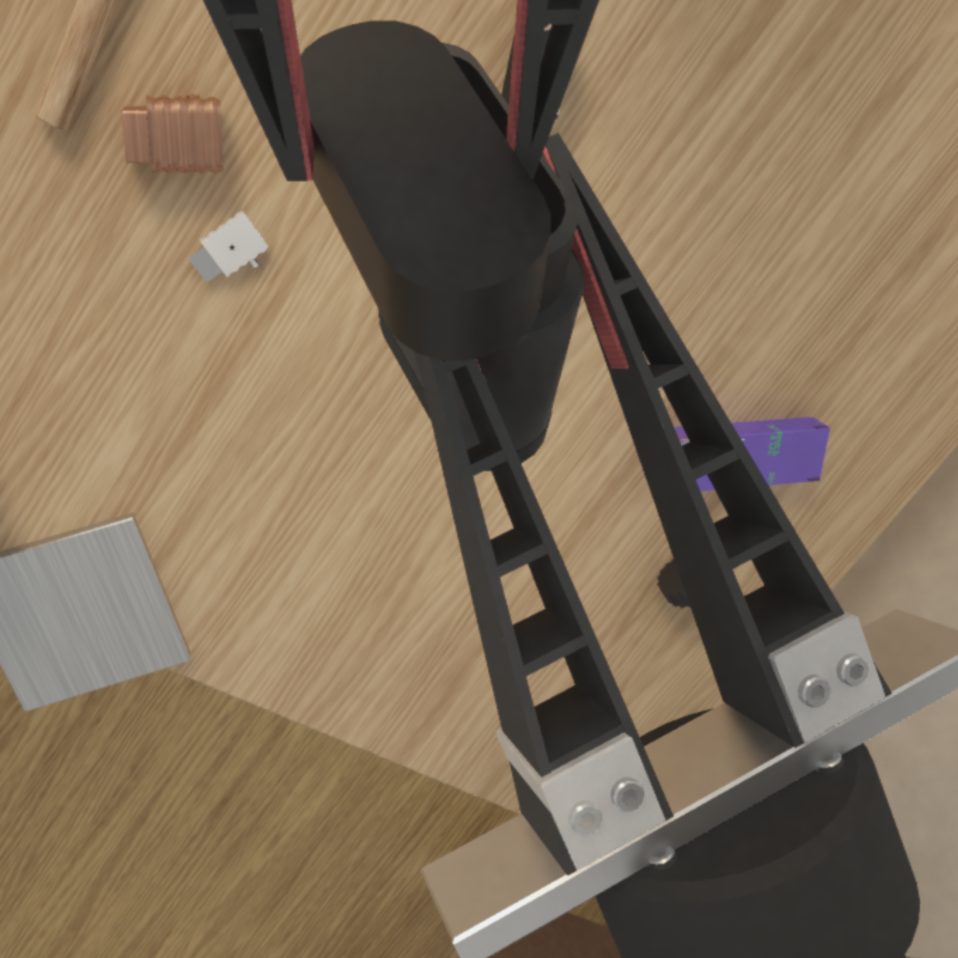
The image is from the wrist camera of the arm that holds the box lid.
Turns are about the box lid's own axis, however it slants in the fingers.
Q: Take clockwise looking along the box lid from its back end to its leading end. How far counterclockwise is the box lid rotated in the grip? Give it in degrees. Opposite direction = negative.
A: 23.4
